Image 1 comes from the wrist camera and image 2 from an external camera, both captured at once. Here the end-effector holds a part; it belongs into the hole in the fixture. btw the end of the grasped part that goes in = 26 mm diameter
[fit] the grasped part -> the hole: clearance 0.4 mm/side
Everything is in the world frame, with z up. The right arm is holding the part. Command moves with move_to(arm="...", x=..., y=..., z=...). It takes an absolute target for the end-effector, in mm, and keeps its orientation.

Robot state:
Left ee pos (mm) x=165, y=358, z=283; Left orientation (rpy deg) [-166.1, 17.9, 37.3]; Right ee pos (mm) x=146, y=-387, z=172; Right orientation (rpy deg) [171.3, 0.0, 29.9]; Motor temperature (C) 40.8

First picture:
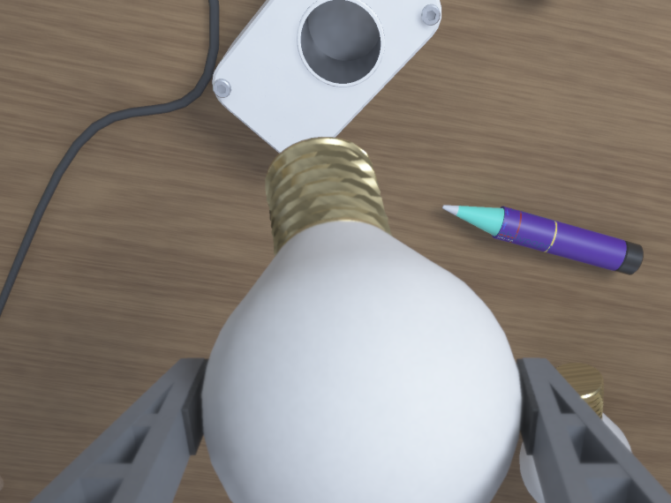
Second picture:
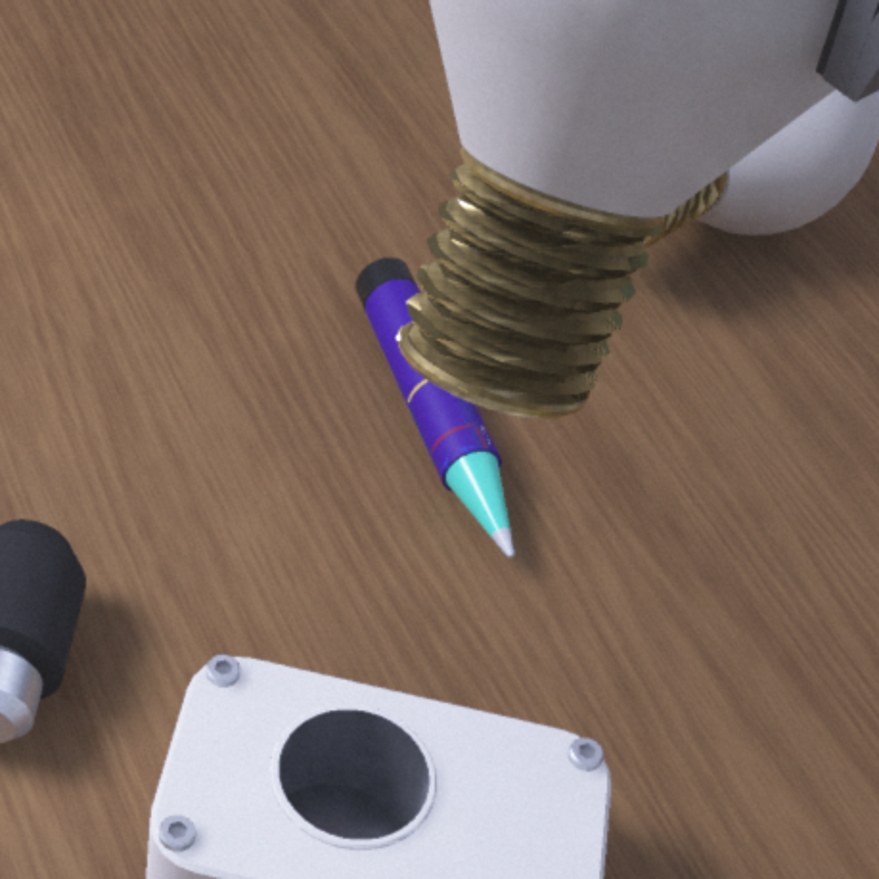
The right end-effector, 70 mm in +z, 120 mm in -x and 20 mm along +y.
move_to(arm="right", x=26, y=-367, z=242)
